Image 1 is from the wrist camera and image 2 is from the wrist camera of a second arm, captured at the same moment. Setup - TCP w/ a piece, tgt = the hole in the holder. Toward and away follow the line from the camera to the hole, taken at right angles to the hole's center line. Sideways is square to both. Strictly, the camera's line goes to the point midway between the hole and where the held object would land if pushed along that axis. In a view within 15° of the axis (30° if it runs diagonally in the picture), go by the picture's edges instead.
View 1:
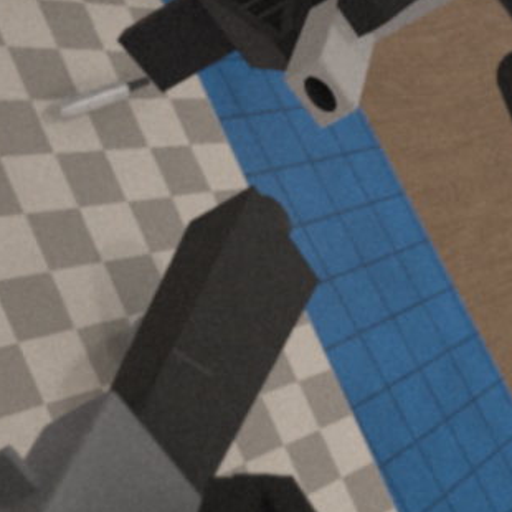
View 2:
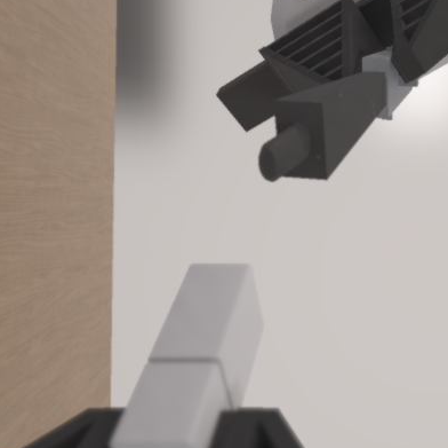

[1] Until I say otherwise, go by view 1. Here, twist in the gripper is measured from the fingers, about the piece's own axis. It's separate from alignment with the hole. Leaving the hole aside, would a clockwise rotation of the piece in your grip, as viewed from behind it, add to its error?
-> No
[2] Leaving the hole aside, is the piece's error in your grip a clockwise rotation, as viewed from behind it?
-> No
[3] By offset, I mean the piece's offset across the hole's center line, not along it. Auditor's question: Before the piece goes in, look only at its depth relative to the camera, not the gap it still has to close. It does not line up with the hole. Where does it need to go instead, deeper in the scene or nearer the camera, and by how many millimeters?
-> Nearer the camera, 1 mm
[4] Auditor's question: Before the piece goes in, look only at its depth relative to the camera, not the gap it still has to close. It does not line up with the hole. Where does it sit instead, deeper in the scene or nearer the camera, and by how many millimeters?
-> Deeper in the scene, 1 mm
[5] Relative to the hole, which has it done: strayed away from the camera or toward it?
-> away
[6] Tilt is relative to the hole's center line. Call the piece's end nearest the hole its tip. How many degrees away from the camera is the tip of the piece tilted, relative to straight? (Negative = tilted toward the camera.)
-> 17°
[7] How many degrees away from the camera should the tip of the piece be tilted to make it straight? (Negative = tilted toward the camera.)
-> -17°
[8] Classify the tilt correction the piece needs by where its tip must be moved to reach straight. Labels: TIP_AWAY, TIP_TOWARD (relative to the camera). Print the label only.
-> TIP_TOWARD
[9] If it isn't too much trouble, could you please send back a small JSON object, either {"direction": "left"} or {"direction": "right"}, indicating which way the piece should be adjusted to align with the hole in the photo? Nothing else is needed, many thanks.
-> {"direction": "right"}
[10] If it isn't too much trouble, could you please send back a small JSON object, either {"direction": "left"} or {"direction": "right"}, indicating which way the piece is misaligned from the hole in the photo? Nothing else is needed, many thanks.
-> {"direction": "left"}
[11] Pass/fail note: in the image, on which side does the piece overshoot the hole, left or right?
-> Left
